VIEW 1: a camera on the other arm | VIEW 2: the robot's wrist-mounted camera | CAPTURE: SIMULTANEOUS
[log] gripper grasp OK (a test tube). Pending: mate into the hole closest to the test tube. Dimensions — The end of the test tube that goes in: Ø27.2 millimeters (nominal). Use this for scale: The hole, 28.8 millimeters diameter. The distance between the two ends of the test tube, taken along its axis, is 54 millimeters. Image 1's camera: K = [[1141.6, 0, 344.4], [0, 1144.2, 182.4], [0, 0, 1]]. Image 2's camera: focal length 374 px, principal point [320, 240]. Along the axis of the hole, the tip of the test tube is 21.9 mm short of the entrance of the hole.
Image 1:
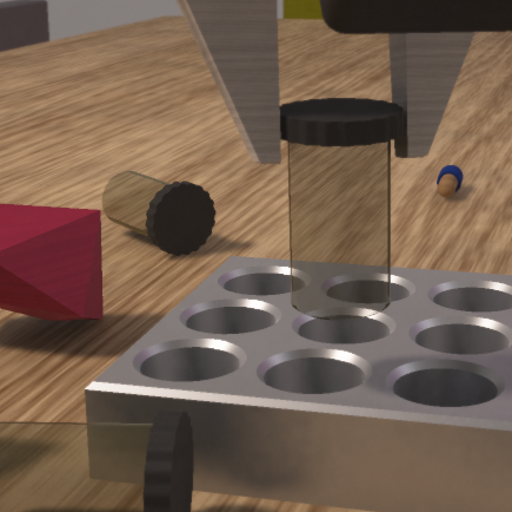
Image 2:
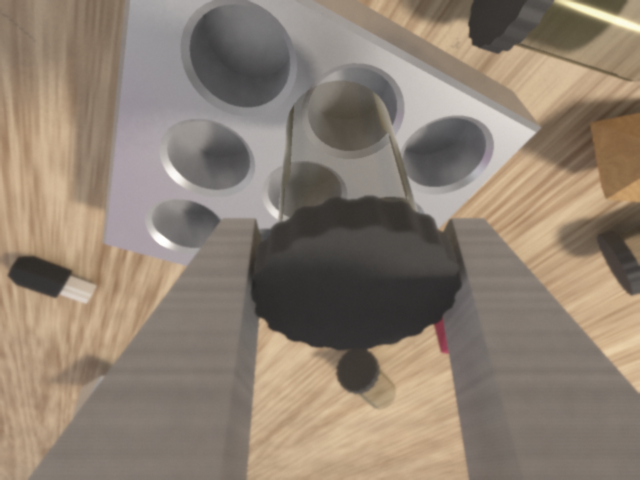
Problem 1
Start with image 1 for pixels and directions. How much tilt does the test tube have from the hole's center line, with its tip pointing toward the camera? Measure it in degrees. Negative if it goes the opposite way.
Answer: -1
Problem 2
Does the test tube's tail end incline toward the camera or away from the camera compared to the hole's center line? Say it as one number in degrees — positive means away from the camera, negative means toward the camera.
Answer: -1
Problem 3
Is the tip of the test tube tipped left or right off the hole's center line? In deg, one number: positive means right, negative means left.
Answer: +1
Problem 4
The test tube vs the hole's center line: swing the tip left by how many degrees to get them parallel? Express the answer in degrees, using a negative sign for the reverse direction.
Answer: +1
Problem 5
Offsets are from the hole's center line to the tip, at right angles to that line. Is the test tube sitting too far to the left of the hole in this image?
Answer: No
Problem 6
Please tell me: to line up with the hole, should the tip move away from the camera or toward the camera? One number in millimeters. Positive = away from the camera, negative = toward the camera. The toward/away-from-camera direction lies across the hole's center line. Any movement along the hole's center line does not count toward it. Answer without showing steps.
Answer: +6
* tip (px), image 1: [340, 304]
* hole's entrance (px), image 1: [314, 370]
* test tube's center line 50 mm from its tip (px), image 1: [338, 123]
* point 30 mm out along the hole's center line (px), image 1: [313, 268]
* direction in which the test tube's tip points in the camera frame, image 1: [0.01, 0.97, 0.25]
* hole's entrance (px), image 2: [352, 115]
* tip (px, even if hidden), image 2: [337, 130]
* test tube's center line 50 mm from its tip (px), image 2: [352, 281]
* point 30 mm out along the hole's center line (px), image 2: [360, 173]
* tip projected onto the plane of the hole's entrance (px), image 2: [334, 92]
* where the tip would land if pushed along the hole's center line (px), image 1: [340, 379]
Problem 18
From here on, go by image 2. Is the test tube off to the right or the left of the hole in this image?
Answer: The left
